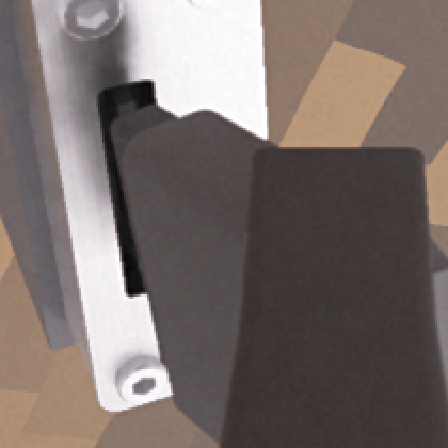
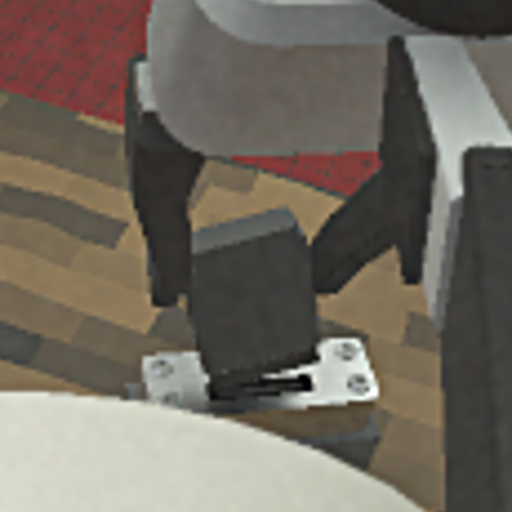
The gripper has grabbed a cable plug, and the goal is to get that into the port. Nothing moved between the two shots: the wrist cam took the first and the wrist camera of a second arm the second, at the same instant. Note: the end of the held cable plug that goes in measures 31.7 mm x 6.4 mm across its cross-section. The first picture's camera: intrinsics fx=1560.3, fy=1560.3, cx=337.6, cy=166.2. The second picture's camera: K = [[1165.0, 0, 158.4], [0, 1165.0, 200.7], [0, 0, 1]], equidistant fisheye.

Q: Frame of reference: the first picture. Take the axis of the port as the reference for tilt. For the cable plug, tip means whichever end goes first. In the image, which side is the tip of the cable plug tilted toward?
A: Left
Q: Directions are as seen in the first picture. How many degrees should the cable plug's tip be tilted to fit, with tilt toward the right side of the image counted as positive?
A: 16°
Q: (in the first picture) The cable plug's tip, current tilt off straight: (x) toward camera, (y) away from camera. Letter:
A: y
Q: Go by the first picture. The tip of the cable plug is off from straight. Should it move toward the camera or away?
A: toward
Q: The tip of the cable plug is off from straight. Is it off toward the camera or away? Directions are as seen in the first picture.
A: away
